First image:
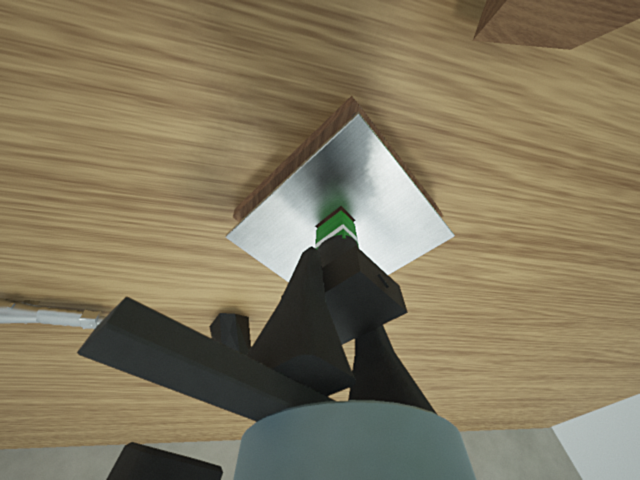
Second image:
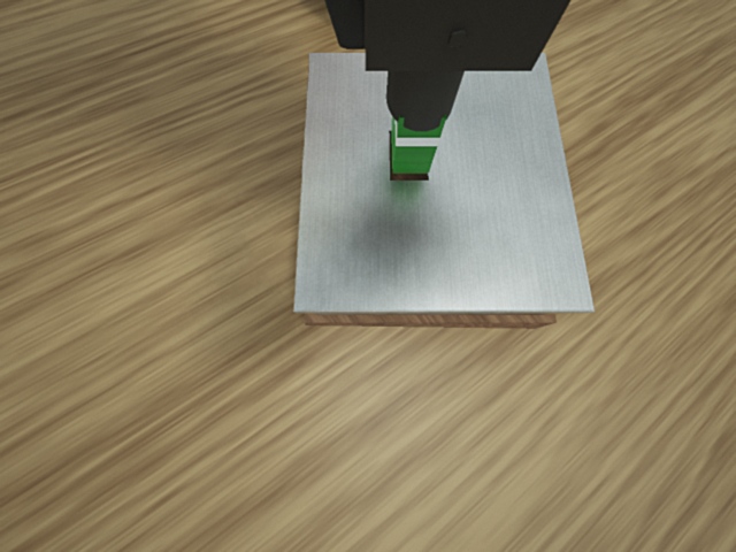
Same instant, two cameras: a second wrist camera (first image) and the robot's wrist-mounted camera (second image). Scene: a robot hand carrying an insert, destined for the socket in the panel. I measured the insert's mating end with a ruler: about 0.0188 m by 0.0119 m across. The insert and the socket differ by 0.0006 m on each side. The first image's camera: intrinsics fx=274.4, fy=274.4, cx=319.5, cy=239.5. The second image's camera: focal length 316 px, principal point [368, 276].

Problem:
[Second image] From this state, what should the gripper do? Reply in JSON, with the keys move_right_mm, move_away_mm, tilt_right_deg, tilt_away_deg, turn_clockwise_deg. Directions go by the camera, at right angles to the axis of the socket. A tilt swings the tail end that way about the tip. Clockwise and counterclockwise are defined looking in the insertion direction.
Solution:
{"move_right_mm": 0.0, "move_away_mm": 0.0, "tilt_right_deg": 0, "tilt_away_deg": 0, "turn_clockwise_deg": 0}
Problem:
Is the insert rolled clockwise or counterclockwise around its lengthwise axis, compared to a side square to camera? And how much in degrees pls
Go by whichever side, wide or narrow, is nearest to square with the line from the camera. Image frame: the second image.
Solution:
Counterclockwise, 11 deg
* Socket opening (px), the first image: [335, 223]
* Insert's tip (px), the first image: [335, 226]
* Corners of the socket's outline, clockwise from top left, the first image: [314, 226], [341, 205], [356, 220], [329, 239]
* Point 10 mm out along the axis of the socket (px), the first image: [335, 233]
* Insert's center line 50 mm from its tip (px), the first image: [339, 295]
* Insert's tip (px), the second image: [409, 149]
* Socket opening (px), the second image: [408, 154]
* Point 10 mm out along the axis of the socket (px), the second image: [412, 134]
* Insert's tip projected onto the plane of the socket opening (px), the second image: [408, 154]
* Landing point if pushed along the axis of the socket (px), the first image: [335, 223]
